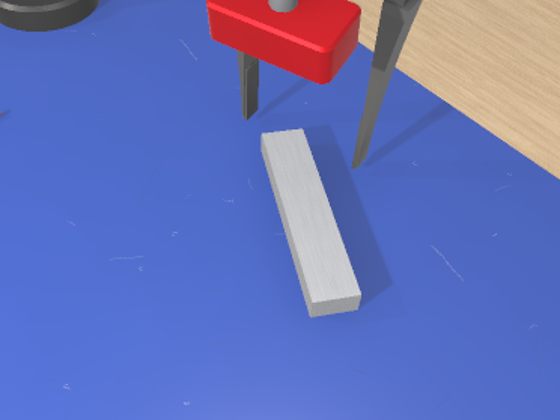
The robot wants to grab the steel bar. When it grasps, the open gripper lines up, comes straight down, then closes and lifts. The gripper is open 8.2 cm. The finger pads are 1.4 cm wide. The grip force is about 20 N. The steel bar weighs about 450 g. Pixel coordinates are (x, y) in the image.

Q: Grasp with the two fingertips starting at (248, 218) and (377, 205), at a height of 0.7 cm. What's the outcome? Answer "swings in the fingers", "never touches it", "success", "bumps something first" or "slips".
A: success
